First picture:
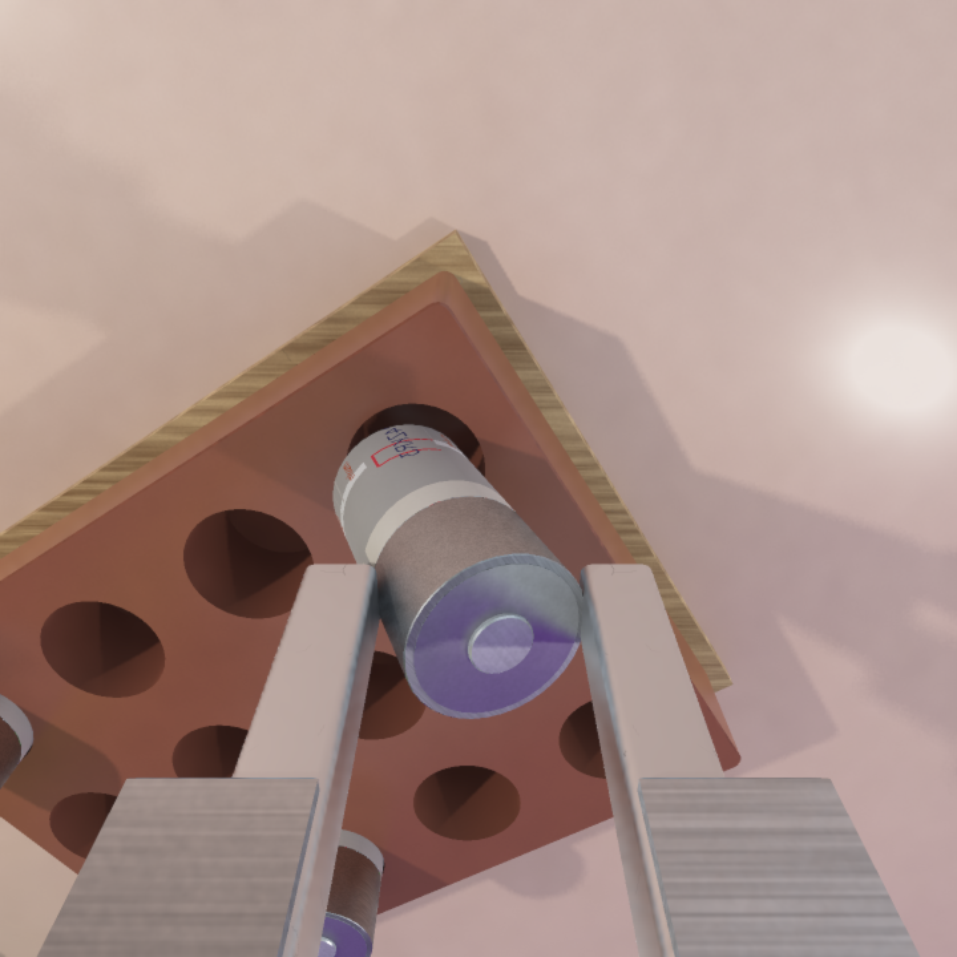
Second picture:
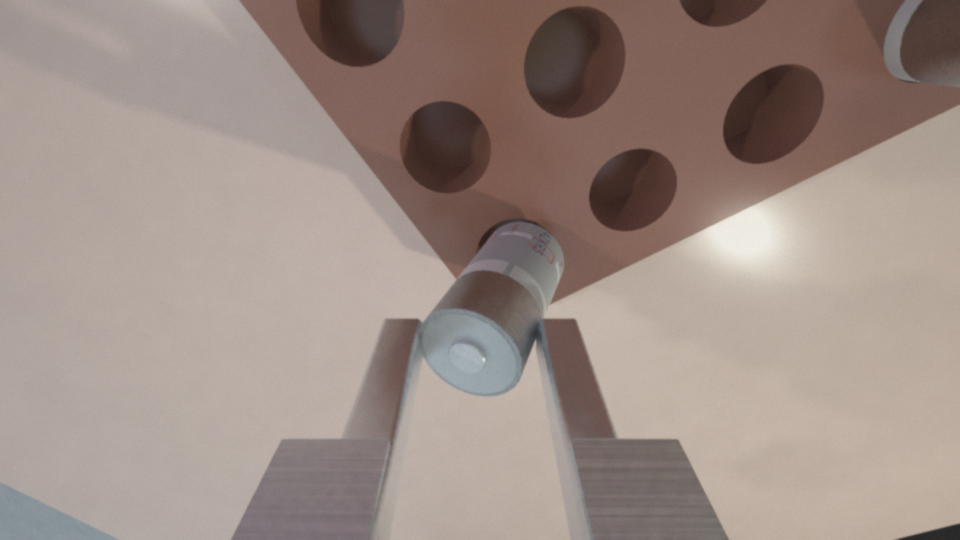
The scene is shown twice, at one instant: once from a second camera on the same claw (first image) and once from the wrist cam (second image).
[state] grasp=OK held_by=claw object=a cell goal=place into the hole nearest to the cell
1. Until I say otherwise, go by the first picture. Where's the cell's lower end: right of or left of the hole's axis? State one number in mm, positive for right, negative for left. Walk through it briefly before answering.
Tip at (402, 489), hole at (415, 468)
Gap along the axis ≈ 6.9 mm
Pushed straight in, it lands at (404, 476)
Its miss has a component of 9.4 px left
Scale that way ≈ 4.09 px/mm
Offset = 9.4 / 4.09 = 2.3 mm
Final answer: -2.3
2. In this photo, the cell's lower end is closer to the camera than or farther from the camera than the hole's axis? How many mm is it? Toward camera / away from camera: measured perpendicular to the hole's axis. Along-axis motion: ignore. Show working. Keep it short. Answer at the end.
The first picture: tip at (402, 489), hole at (415, 468)
The second picture: tip at (524, 258), hole at (515, 255)
Let g be the gap along the axis, d the offset away from the first picture's camera, and s the offset to the right in the first picture
s ≈ -2.3 mm
In the first picture it looks 5.4 mm out along the axis: 0.44 g + 0.9 d + 0.01 s = 5.4
In the second picture it looks 2.0 mm out along the axis: 0.49 g - 0.81 d - 0.33 s = 2.0
Solving: g = 6.9 mm, d = 2.6 mm
Final answer: Farther, 2.6 mm
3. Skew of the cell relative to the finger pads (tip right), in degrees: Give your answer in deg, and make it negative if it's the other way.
-21
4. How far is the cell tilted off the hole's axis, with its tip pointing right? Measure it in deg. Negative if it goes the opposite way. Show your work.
Tip at (402, 489)
50 mm back along its center line: (476, 605)
If it were straight, that would be at (375, 619)
The difference has a component of 96.9 px right
At about 5.62 px/mm, that's 96.9 / 5.62 = 17.2 mm
Its rear end leans asin(17.2 / 50) = 20° that way, so its tip points left
Final answer: -20
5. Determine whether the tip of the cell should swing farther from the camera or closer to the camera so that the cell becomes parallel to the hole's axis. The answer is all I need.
Closer
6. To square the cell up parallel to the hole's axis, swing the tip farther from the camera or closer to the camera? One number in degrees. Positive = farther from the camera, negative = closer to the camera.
-5
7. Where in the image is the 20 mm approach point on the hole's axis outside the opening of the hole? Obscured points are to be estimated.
(408, 508)
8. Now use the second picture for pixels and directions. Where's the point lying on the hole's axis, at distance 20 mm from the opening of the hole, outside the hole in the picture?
(519, 279)
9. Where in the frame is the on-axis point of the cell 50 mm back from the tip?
(481, 332)
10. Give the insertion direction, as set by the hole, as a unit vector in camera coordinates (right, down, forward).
[0.00, -0.51, 0.86]
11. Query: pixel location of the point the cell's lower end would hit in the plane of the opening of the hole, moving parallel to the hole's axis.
(522, 250)
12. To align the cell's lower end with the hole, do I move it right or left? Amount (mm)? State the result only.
Left, 3.2 mm
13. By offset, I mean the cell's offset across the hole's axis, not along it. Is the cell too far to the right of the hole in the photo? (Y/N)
Y
